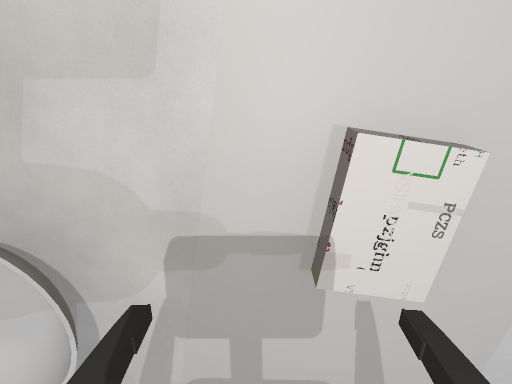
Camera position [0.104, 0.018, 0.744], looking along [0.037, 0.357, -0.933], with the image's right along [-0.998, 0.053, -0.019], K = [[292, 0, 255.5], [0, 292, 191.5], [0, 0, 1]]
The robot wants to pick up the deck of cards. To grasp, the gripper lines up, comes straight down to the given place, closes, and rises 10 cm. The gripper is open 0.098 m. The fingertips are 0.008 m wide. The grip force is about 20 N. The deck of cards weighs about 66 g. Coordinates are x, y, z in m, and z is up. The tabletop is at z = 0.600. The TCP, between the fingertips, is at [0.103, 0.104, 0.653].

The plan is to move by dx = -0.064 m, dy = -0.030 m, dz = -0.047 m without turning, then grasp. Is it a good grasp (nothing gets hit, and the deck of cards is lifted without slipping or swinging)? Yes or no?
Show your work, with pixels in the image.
Open fingertips: [299, 190] and [496, 193]
Their height above the table: 0.006 m
Way in: clear.
The fingers overlap it by 0.011 m from their tips.
Width at the pads: 0.060 m
Once gripped, the pads press on it about 10° from head-on.
Weight: about 66 g
Center of mass: [387, 219], 0.014 m horizontally from the middle of where it's gripped
The pads can hold that.
Answer: Yes

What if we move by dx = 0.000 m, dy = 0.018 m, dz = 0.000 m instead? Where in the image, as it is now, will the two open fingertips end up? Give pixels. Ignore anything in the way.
[159, 345] and [394, 349]

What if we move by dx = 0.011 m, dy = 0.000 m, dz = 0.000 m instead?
[124, 311] and [371, 316]
